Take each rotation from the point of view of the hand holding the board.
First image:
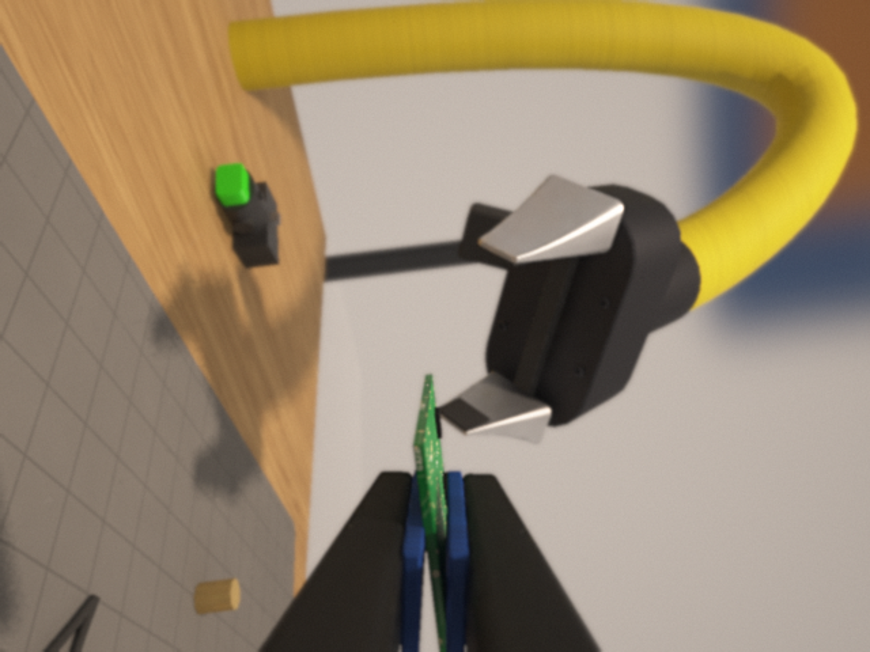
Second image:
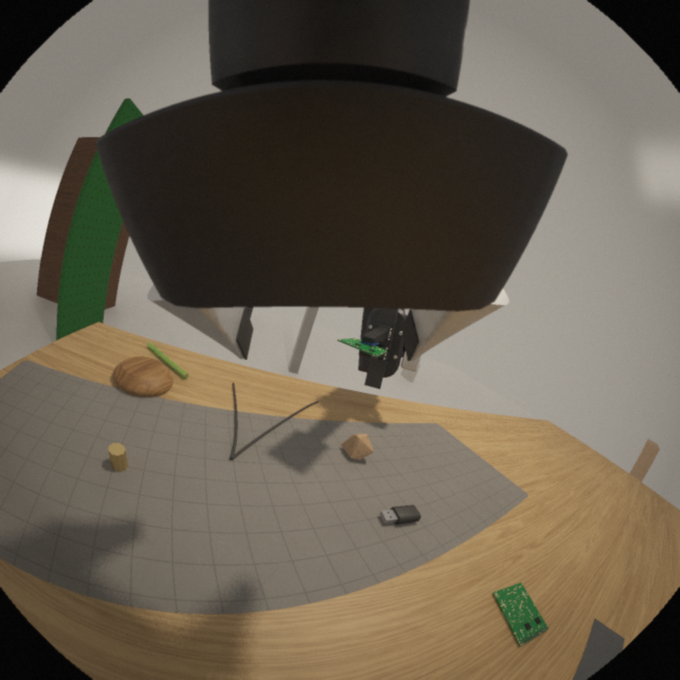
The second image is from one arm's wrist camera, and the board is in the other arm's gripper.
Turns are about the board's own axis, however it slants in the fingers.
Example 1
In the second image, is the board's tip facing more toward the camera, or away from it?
Toward
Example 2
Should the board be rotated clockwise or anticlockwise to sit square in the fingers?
Clockwise
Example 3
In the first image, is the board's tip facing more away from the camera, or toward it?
Away
